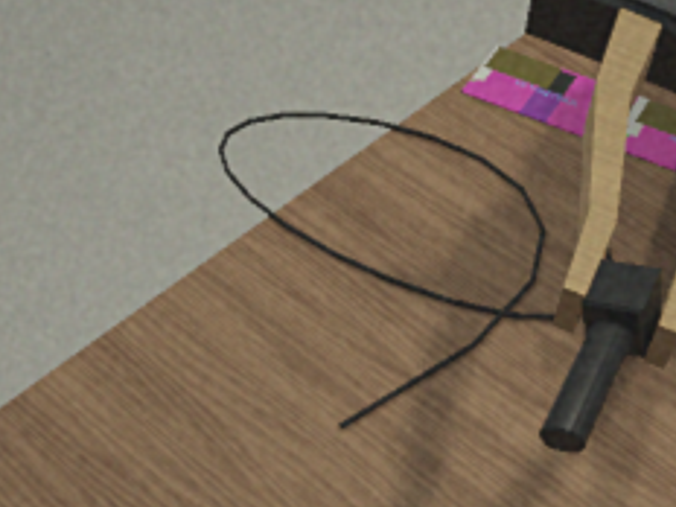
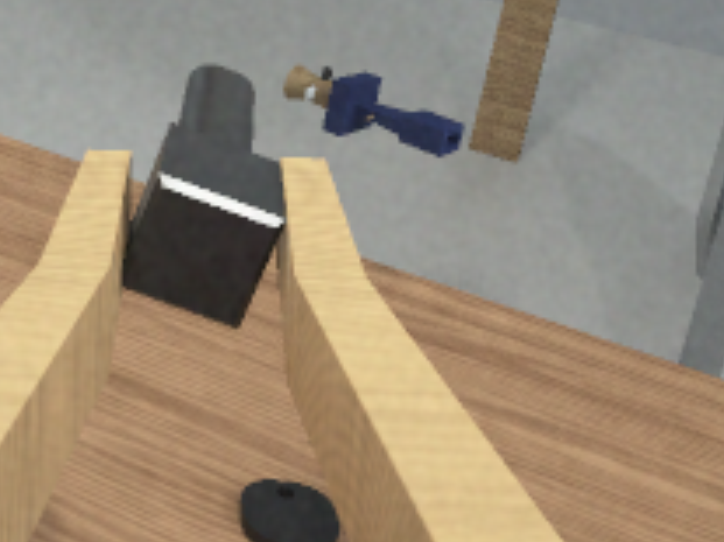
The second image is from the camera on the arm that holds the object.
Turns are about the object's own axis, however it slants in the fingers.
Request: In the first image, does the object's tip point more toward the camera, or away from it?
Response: toward
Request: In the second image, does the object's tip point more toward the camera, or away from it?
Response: away
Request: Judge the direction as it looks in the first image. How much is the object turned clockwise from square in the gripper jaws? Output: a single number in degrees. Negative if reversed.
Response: -18
